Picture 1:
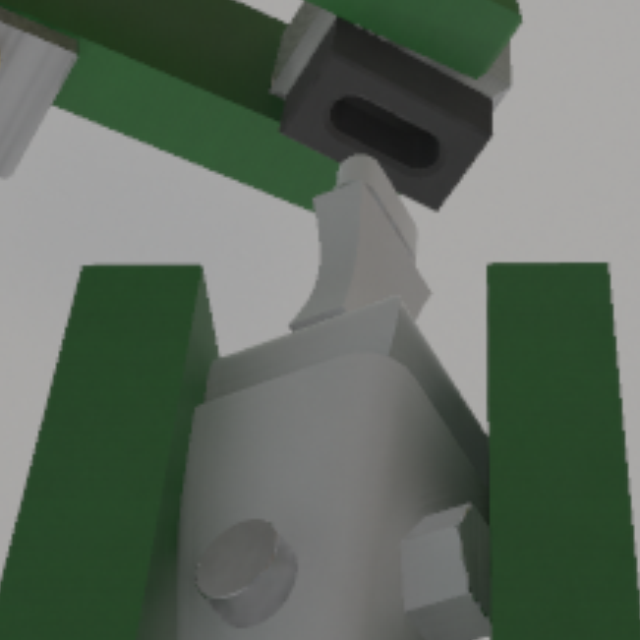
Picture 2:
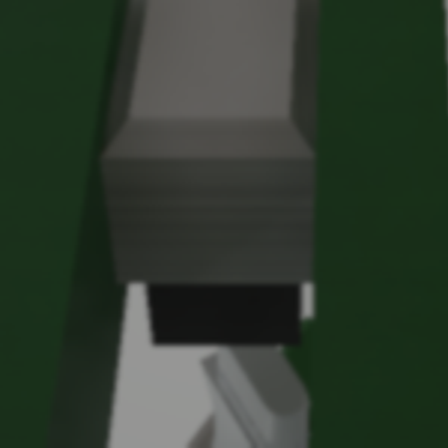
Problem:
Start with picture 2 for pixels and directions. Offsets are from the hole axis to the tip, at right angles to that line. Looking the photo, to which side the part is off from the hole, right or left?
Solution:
Right

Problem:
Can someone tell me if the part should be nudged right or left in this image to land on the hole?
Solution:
It should be nudged left.

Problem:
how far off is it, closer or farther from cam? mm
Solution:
closer, 0.9 mm

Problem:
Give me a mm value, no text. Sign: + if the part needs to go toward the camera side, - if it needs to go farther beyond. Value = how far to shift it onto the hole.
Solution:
-0.9

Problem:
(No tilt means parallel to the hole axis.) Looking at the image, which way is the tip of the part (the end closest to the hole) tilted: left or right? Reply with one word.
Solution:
right

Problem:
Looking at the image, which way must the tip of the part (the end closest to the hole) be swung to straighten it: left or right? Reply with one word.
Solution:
left
